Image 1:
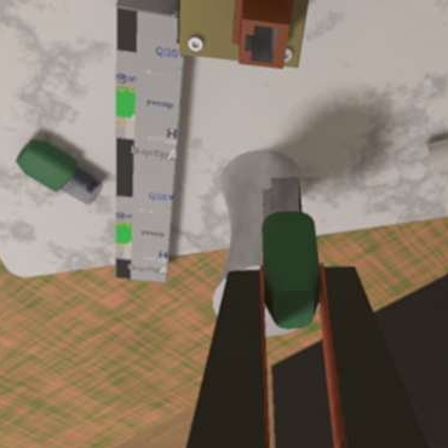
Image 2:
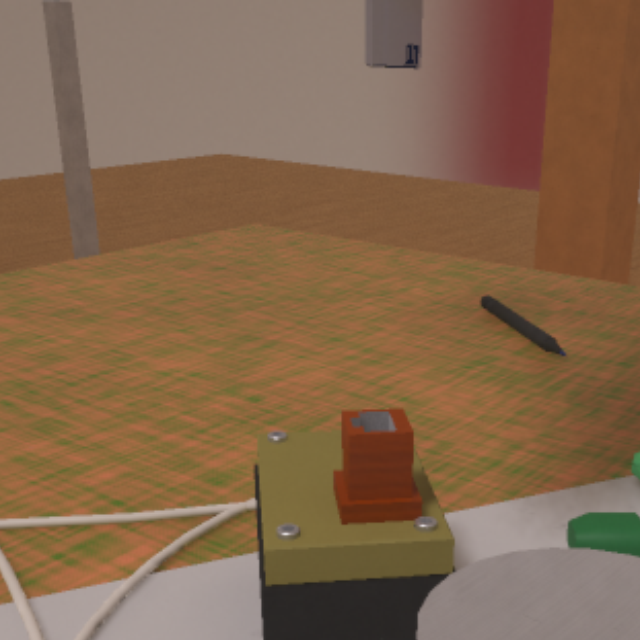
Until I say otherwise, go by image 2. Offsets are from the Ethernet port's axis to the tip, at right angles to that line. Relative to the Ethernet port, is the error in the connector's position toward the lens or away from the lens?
Away from the lens
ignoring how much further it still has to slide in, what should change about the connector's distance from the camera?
make it closer
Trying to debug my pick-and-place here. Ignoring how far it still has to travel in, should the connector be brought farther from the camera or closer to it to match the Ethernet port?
Closer
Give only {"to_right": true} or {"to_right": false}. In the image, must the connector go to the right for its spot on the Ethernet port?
{"to_right": false}
